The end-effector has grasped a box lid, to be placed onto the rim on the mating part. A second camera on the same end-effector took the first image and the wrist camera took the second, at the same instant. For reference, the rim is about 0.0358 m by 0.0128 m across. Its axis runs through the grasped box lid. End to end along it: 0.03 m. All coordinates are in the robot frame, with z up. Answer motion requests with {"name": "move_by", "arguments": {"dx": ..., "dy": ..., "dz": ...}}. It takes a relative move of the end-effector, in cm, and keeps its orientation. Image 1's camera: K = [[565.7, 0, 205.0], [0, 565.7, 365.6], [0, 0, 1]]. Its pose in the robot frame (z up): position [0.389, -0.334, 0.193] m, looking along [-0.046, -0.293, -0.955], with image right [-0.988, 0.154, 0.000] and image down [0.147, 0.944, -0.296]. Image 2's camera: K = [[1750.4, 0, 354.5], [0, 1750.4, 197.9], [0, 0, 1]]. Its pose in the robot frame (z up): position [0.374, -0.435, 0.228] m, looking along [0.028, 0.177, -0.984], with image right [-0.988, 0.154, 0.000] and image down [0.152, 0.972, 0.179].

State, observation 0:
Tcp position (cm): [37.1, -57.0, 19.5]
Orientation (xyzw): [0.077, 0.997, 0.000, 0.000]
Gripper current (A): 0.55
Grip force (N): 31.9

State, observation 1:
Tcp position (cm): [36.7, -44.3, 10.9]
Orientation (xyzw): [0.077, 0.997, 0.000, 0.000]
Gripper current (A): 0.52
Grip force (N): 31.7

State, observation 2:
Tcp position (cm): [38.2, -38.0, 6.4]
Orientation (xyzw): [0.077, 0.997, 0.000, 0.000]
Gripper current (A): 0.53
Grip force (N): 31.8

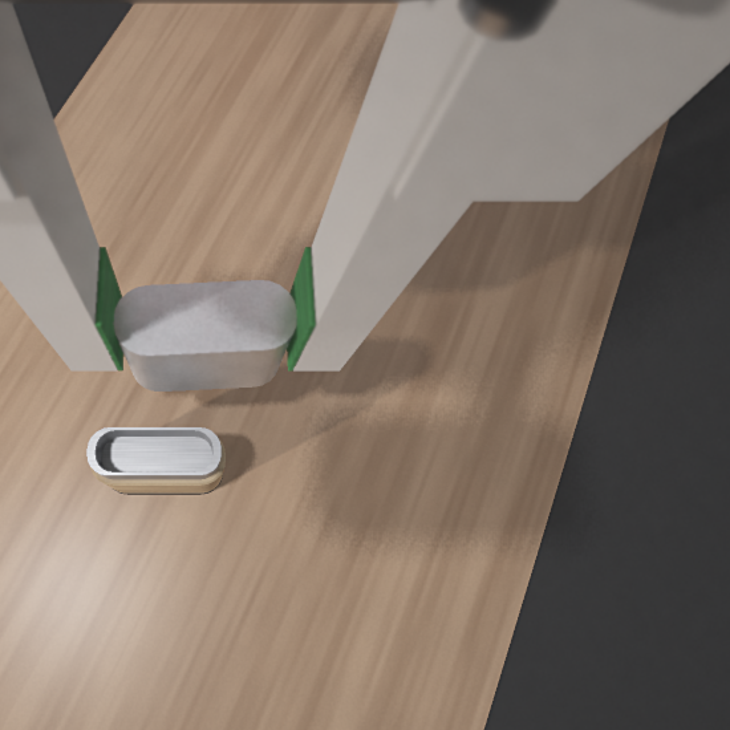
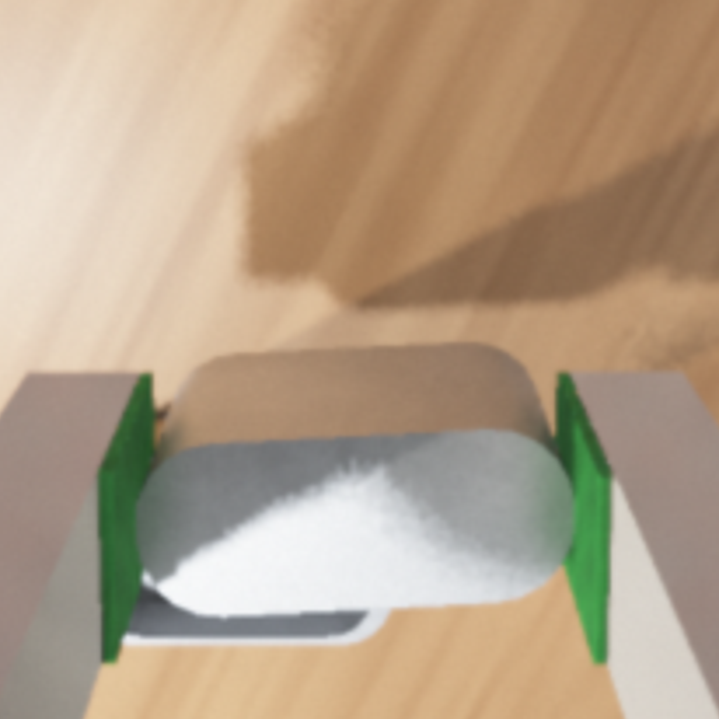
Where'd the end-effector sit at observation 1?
[36.7, -44.3, 10.9]

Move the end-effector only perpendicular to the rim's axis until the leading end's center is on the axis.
{"name": "move_by", "arguments": {"dx": 1.7, "dy": 2.0, "dz": 0.0}}
